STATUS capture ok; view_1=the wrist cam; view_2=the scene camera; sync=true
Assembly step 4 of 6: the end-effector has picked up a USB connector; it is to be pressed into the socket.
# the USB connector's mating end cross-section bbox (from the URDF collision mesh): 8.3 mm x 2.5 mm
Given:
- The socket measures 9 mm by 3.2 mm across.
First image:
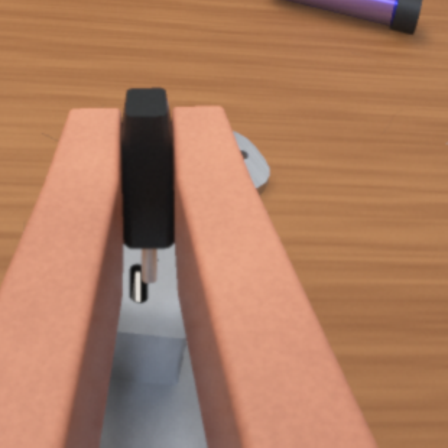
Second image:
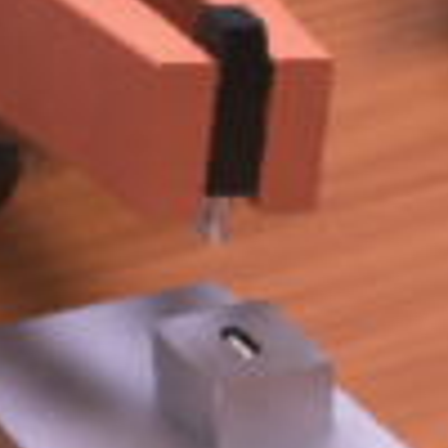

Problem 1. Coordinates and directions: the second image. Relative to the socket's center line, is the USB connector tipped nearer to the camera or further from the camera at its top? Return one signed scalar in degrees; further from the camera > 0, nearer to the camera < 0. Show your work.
If it were straight, the USB connector would be seen about 67° from end-on
It's seen about 69° from end-on
Its top leans 69 - 67 = 2° further from the camera, so its tip points nearer to the camera
Answer: +2
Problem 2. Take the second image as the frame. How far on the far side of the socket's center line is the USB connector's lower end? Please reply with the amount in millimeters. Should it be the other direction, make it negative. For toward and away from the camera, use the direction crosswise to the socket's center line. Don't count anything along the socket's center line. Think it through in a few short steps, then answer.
The second image: tip at [208, 235], socket at [240, 341]
The first image: tip at [149, 265], socket at [138, 282]
Let g be the gap along the axis, d the offset away from the second image's camera, and s the offset to the right in the second image
s ≈ -3.3 mm
In the second image it looks 13.3 mm out along the axis: 0.91 g + 0.41 d = 13.3
In the first image it looks 2.7 mm out along the axis: 0.74 g - 0.65 d + 0.17 s = 2.7
Solving: g = 11.2 mm, d = 7.7 mm
Answer: +7.7
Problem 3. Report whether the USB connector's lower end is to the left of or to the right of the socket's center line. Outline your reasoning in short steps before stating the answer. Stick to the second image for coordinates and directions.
Tip at [208, 235], socket at [240, 341]
Gap along the axis ≈ 11.1 mm
Pushed straight in, it lands at [212, 317]
Its miss has a component of 26.2 px to the left
Scale that way ≈ 8.05 px/mm
Offset = 26.2 / 8.05 = 3.3 mm
Answer: Left
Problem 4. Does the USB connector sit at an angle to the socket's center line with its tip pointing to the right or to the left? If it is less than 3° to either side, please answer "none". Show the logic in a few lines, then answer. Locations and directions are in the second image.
Tip at [208, 235]
20 mm back along its center line: [226, 83]
If it were straight, that would be at [200, 84]
The difference has a component of 26.0 px to the right
At about 8.2 px/mm, that's 26.0 / 8.2 = 3.2 mm
Its top leans asin(3.2 / 20) = 9° that way, so its tip points to the left
Answer: Left
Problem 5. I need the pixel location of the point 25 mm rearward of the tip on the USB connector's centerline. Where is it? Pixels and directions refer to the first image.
[146, 124]
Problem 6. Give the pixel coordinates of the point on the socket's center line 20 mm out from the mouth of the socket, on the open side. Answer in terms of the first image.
[156, 184]
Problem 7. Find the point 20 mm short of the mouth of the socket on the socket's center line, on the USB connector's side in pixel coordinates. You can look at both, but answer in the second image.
[232, 191]
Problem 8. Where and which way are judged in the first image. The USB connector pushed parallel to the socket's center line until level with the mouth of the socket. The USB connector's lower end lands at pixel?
[139, 321]
